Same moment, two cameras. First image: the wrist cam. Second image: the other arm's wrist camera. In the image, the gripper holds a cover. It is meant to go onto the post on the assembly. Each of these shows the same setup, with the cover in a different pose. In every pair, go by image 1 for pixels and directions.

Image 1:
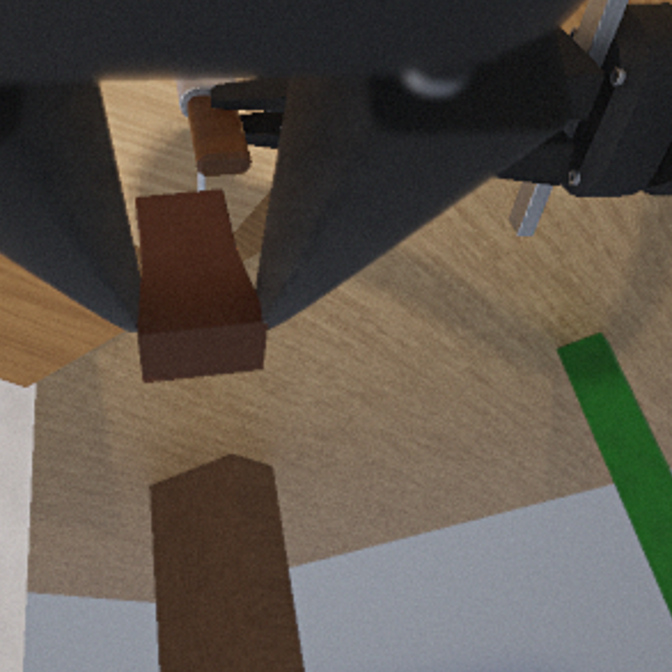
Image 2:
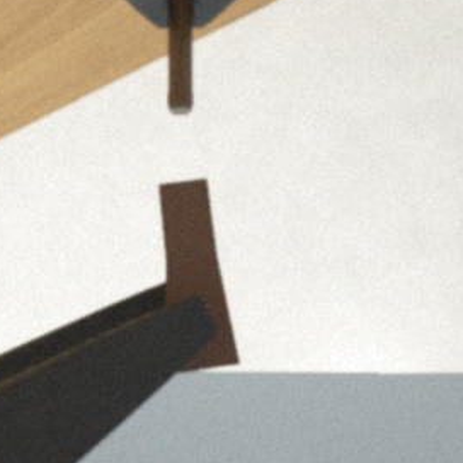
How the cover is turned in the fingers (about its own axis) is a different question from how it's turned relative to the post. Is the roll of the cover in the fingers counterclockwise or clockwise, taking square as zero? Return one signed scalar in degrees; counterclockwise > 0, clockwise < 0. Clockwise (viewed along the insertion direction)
0
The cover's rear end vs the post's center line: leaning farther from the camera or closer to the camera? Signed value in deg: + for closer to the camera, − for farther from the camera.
-7
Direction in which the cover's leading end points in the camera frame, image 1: [-0.13, -0.76, 0.64]

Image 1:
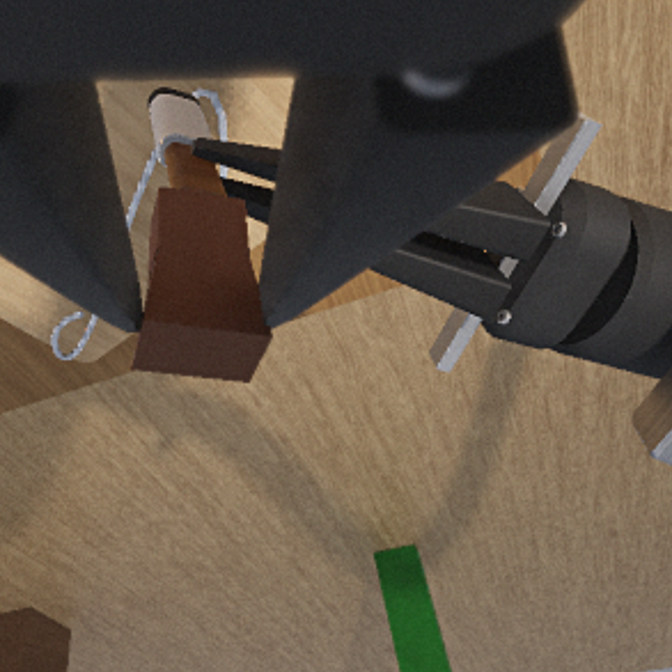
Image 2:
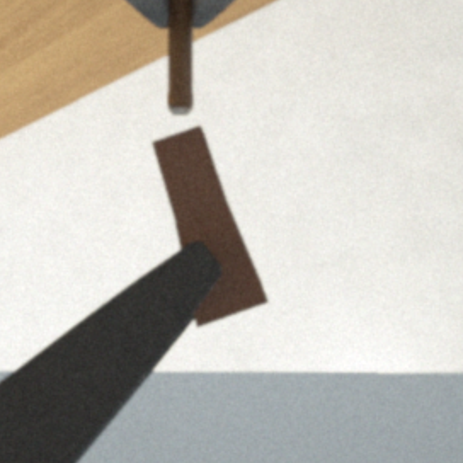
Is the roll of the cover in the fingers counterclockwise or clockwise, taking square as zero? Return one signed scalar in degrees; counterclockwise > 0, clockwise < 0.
-13
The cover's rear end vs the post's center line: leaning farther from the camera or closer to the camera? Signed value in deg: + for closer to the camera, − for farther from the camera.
-16
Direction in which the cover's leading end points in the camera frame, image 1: [-0.01, -0.76, 0.65]

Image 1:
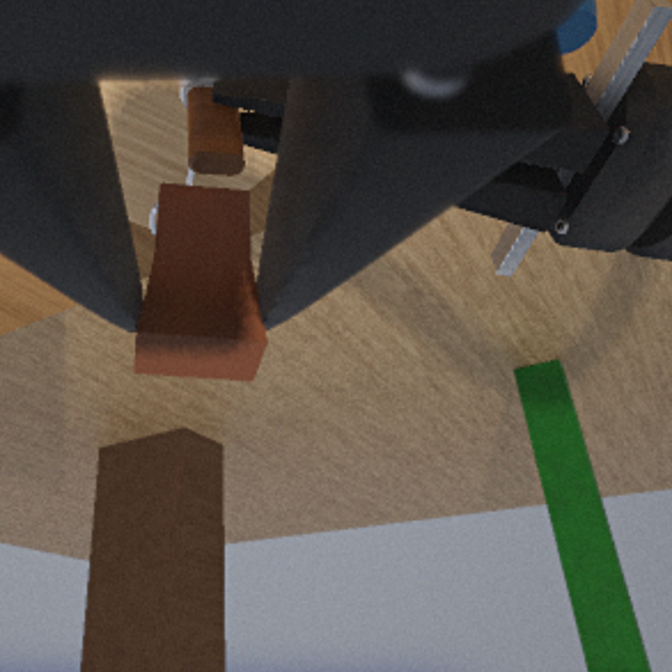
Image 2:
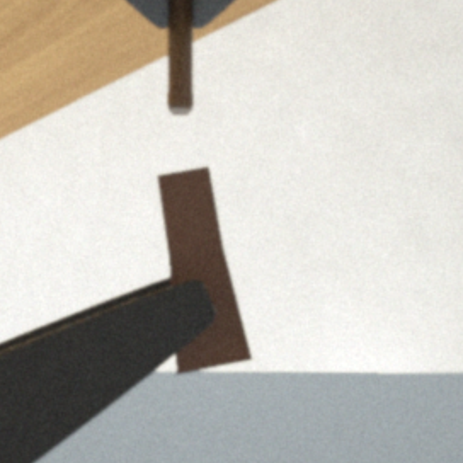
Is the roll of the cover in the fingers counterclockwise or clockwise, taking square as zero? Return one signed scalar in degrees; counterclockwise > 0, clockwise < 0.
-7
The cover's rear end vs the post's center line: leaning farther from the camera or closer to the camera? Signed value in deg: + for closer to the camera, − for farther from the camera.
-9
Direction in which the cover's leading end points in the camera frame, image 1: [0.03, -0.82, 0.57]

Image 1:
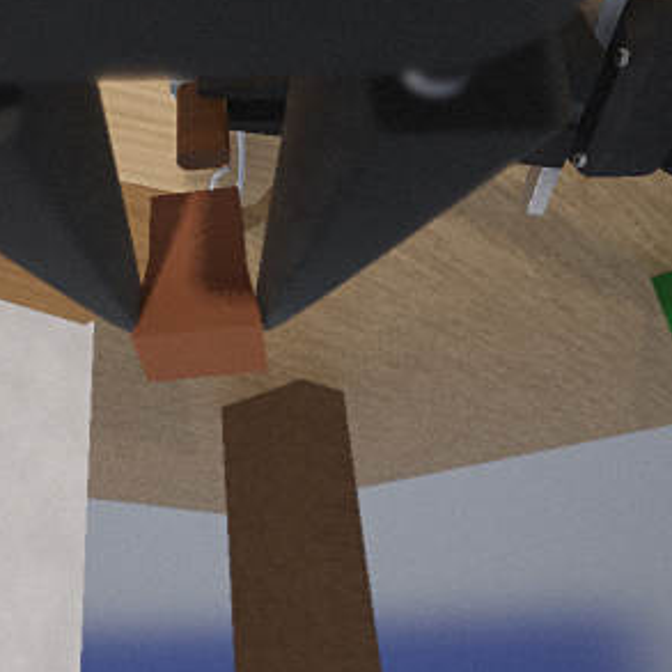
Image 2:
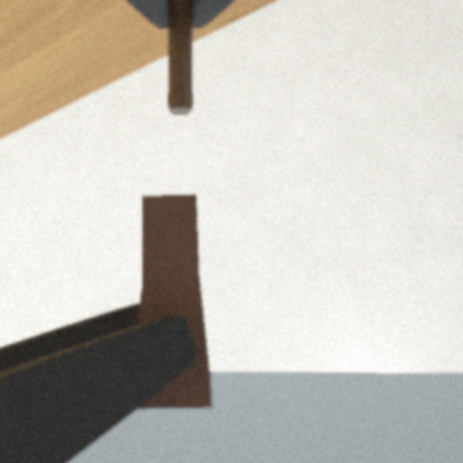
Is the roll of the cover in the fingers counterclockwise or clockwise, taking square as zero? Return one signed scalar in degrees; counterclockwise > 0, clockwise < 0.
8
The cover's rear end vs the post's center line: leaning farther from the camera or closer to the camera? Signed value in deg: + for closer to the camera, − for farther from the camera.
-1
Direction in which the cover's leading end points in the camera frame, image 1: [-0.02, -0.78, 0.63]

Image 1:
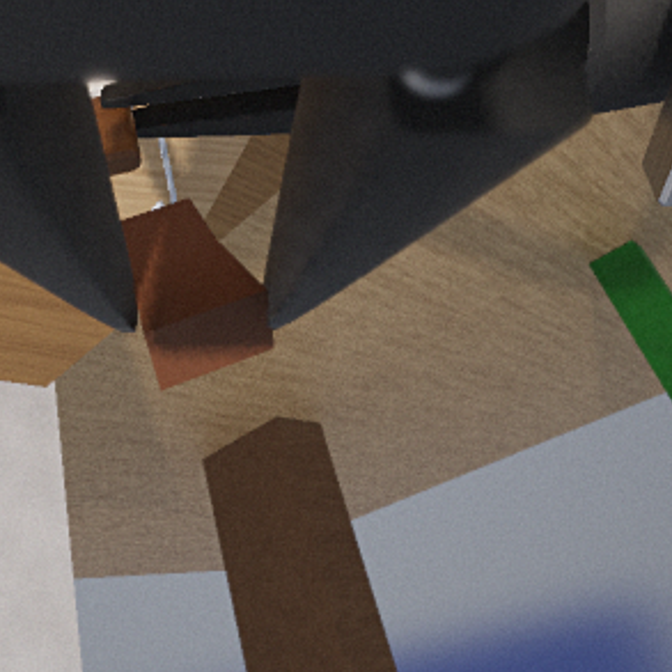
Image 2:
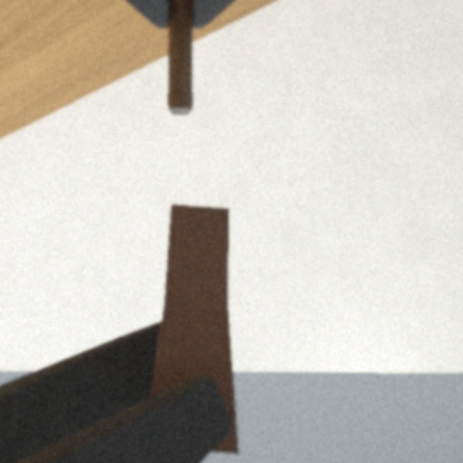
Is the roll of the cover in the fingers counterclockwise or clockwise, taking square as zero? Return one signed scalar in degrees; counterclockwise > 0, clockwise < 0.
8
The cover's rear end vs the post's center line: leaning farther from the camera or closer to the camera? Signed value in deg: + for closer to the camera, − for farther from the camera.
5
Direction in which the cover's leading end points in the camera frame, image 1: [-0.32, -0.60, 0.73]

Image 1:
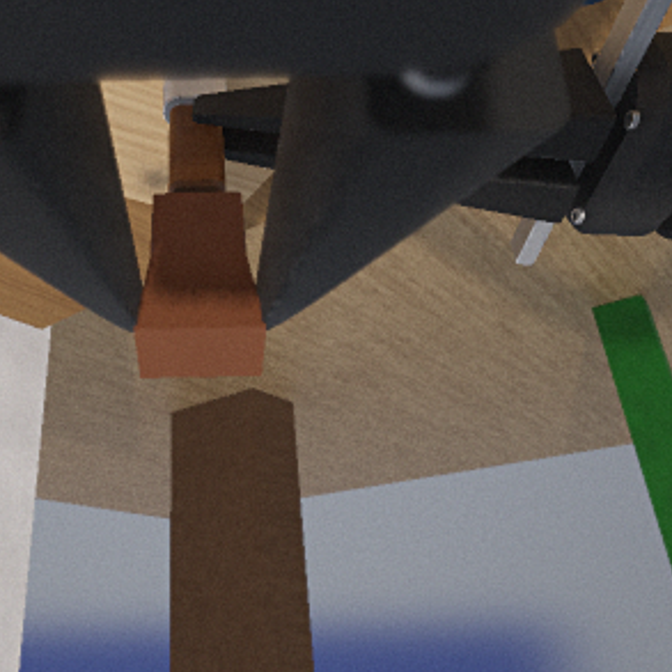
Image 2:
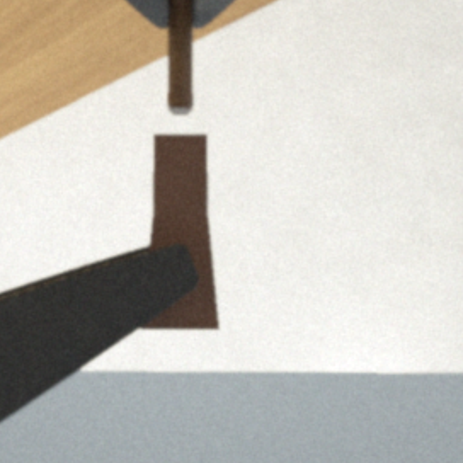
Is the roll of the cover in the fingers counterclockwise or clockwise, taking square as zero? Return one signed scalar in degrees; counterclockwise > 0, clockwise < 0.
0
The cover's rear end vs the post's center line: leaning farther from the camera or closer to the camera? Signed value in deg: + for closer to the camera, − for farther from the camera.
0
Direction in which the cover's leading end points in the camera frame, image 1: [-0.01, -0.76, 0.65]
